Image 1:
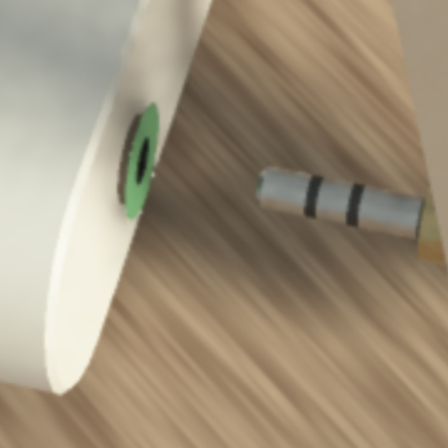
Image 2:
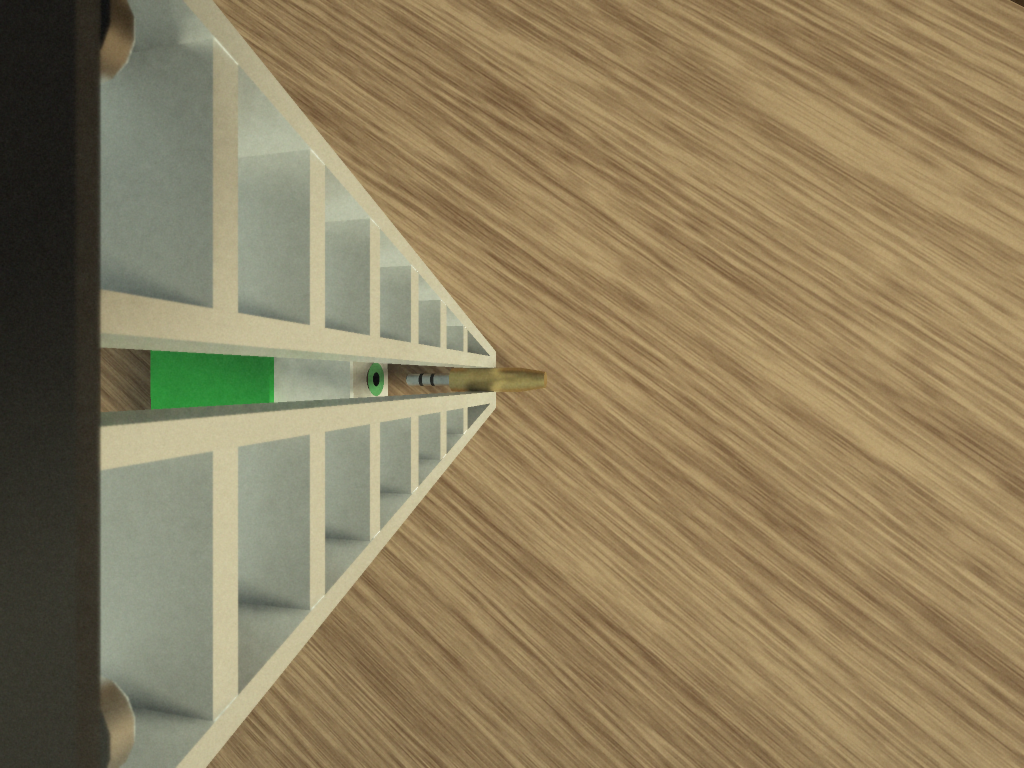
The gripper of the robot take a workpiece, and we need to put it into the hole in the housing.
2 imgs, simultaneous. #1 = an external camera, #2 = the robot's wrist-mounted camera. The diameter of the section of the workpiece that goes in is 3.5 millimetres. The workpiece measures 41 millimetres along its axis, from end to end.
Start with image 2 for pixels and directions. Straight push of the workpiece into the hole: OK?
Yes. It's lined up and straight, so slide it straight in.
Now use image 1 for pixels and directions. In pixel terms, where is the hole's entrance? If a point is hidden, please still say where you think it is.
(142, 161)
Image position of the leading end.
(259, 185)
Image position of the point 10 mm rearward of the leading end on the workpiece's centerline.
(378, 209)
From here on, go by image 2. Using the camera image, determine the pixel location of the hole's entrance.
(376, 379)
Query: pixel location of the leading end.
(407, 379)
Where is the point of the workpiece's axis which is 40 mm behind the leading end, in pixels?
(543, 379)
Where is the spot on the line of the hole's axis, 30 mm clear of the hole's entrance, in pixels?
(473, 378)
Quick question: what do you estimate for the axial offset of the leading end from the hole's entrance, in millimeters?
10.1 mm
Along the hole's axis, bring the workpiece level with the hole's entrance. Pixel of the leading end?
(376, 379)
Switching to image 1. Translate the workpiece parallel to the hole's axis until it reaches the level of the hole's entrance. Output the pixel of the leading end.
(141, 162)
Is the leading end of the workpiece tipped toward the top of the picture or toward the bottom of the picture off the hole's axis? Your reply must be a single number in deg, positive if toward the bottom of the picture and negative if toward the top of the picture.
-0.1
